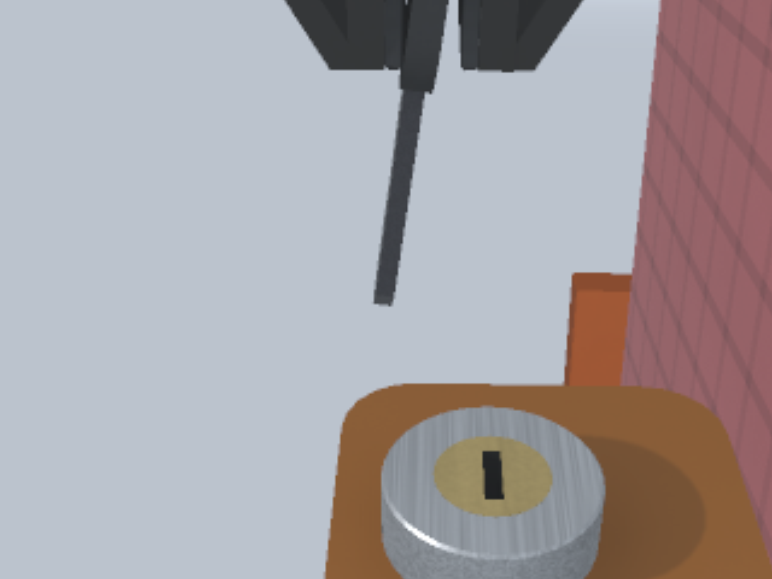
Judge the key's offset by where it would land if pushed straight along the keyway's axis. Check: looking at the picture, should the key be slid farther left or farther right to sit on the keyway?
Farther right
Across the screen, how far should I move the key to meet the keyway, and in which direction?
12.9 mm to the right
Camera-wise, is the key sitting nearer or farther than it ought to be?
nearer
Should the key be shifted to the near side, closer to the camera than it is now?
No
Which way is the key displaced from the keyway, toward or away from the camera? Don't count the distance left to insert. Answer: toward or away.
toward
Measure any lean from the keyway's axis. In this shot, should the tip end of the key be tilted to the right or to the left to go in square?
It should be tilted to the right.
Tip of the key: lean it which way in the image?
Right
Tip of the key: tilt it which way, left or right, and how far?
7° to the right
